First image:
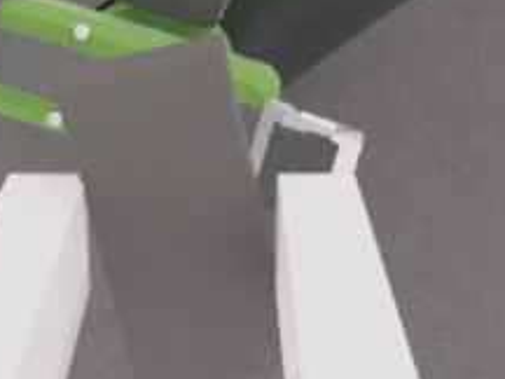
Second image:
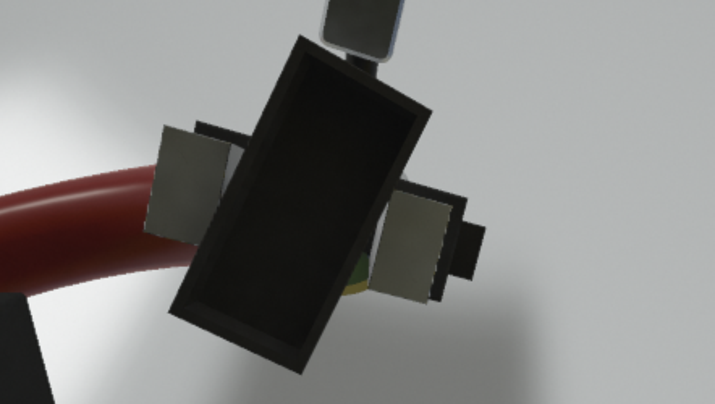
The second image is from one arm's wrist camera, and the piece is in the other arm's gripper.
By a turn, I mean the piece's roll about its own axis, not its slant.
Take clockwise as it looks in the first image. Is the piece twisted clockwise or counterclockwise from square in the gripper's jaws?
Counterclockwise
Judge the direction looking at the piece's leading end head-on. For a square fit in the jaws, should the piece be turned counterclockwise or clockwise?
Counterclockwise
